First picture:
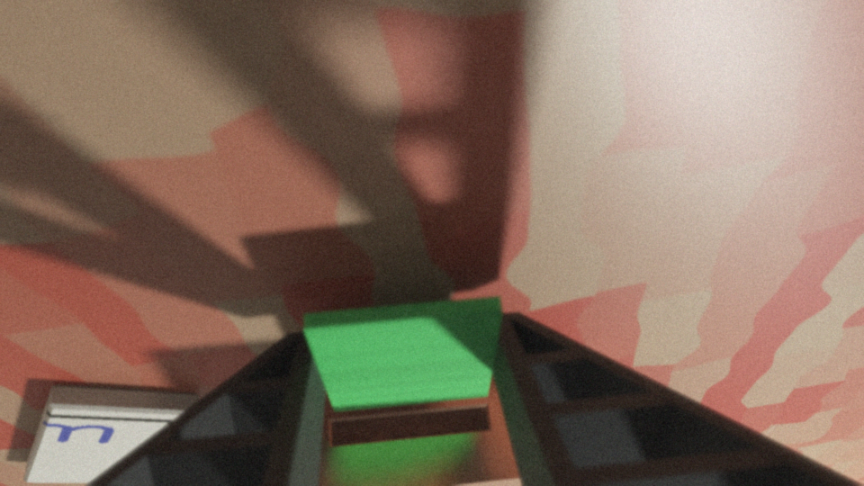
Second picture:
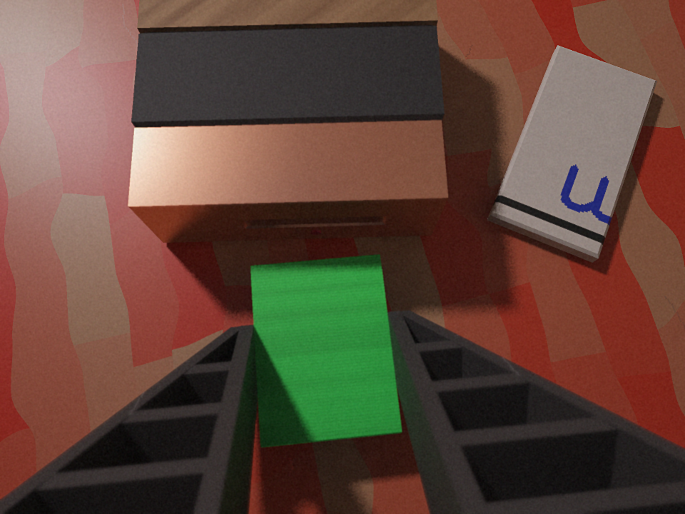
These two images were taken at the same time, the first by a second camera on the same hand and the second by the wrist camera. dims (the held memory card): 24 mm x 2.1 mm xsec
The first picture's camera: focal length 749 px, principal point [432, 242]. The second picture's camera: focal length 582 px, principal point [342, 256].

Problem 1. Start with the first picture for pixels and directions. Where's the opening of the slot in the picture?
[410, 424]

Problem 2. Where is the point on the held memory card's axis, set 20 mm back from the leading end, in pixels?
[406, 349]

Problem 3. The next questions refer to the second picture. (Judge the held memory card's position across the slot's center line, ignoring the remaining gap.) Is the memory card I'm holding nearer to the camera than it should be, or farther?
It's farther than it should be.

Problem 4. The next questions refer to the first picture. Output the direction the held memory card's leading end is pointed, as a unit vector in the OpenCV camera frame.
[0.00, 0.51, 0.86]

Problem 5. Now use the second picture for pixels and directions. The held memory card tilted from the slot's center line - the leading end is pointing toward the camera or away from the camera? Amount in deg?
Away, 1 degree

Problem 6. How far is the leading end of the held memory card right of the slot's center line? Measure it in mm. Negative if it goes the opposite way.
0.1

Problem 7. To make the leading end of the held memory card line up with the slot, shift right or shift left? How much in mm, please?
Left, 0.1 mm

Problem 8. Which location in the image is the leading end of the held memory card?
[315, 261]

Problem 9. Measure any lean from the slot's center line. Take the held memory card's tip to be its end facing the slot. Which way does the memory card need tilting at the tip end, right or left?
Right

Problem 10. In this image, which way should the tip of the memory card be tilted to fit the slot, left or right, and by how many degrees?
Right, 4 degrees

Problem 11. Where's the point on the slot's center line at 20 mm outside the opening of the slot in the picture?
[316, 329]

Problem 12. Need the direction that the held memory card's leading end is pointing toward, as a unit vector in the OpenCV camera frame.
[-0.10, -0.95, 0.29]

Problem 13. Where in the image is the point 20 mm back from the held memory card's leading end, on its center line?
[325, 369]

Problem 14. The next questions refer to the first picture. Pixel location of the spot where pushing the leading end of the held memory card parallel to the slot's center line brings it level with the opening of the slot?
[409, 412]

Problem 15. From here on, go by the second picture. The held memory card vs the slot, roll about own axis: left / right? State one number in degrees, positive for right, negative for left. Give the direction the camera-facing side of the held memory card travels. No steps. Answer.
1

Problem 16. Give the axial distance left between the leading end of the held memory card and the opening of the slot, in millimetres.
6.9 mm

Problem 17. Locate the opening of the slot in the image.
[314, 222]

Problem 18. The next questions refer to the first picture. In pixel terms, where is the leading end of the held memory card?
[410, 398]

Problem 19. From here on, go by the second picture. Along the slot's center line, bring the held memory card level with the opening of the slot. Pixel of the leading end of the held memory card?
[315, 226]

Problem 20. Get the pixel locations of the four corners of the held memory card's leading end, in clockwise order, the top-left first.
[250, 265], [380, 253], [379, 257], [252, 268]

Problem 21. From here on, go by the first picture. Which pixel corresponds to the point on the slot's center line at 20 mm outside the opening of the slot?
[416, 381]

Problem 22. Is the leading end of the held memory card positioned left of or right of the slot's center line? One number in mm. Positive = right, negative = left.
-0.5
